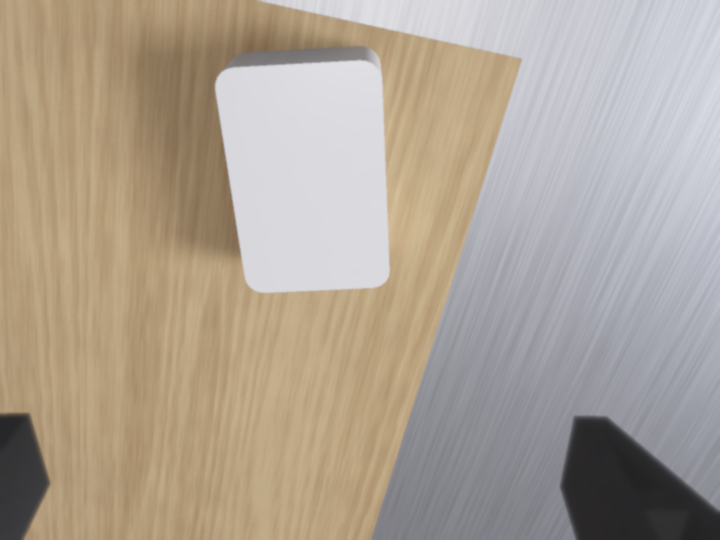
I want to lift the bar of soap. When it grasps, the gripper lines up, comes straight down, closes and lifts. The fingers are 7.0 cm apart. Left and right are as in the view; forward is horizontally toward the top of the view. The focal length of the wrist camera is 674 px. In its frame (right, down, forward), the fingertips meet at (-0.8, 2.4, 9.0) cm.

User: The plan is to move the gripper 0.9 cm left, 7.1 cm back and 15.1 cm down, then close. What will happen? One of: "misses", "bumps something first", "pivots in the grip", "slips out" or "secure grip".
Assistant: misses
